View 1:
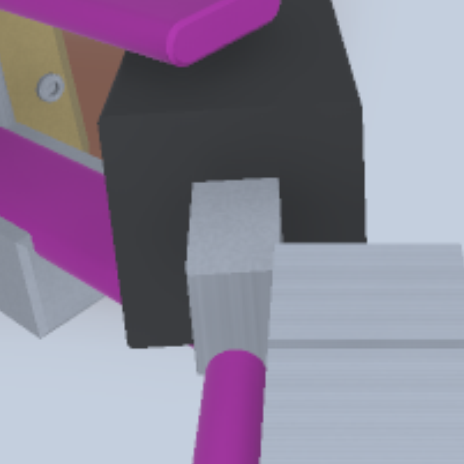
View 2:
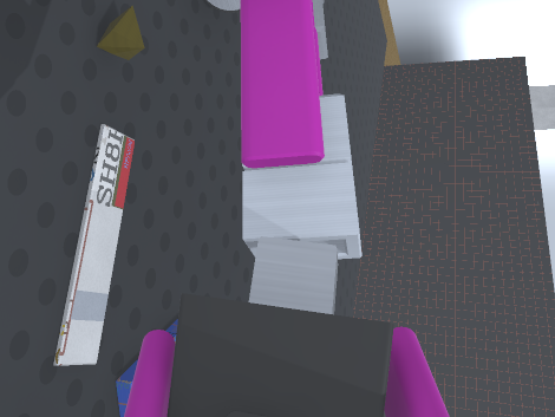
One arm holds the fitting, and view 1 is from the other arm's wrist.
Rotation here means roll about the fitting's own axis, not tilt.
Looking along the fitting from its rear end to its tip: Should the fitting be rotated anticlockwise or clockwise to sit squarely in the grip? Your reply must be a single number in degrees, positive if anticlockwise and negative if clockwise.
-8
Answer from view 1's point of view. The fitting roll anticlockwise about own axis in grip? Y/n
no
